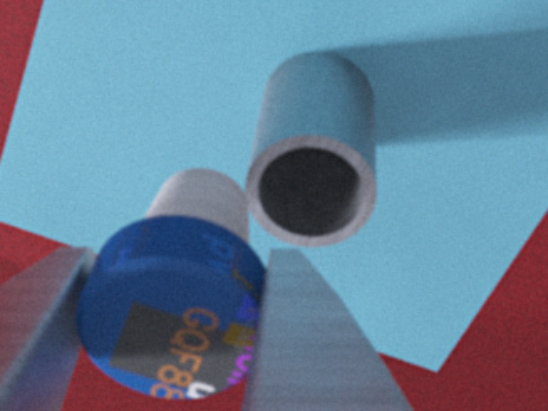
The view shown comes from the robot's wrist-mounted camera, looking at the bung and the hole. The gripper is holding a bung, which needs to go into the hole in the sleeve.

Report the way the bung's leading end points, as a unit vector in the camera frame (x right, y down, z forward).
[-0.01, -0.57, 0.82]

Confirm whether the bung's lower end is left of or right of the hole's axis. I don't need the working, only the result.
left

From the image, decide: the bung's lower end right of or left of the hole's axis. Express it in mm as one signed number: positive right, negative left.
-14.7

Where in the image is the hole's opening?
(310, 193)

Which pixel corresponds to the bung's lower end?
(203, 206)

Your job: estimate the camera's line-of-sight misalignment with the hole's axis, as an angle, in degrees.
32

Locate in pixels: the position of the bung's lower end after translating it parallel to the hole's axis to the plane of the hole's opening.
(211, 177)

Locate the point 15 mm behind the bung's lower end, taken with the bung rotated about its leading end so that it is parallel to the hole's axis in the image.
(186, 270)

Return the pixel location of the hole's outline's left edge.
(258, 183)

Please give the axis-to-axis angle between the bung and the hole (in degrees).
1
